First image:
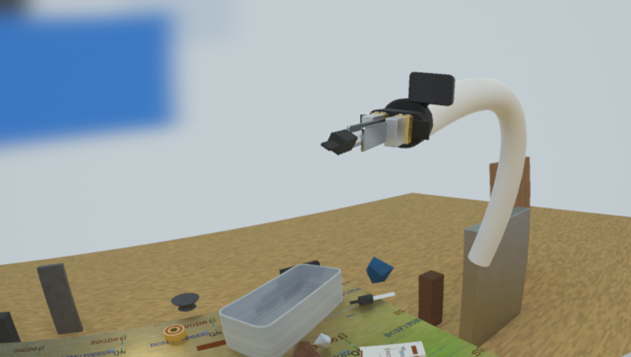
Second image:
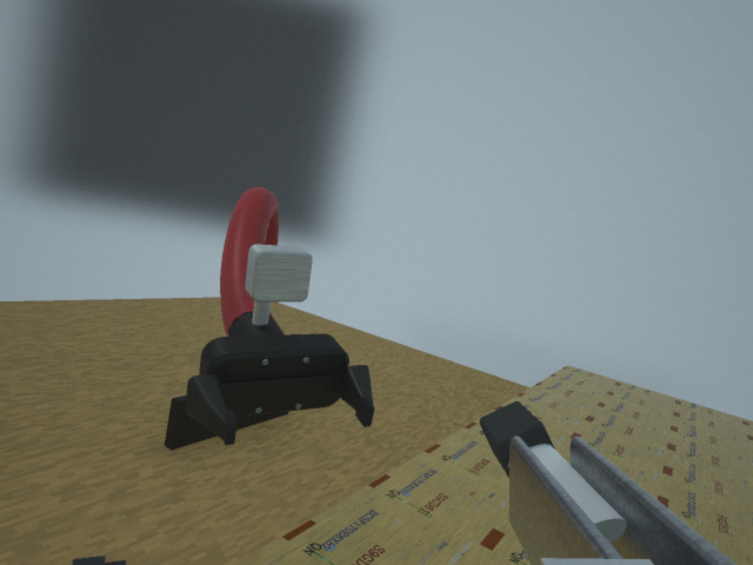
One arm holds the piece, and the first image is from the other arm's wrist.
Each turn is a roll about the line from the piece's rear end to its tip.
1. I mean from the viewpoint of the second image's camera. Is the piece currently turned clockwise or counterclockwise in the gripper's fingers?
counterclockwise

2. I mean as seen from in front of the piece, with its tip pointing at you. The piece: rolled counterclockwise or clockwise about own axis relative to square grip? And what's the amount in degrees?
clockwise, 25.6°

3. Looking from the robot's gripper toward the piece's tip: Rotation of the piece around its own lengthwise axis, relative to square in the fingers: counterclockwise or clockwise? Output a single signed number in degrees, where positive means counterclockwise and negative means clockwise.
25.6

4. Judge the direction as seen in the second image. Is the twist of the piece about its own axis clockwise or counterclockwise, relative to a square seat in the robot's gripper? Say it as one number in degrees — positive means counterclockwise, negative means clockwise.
25.6
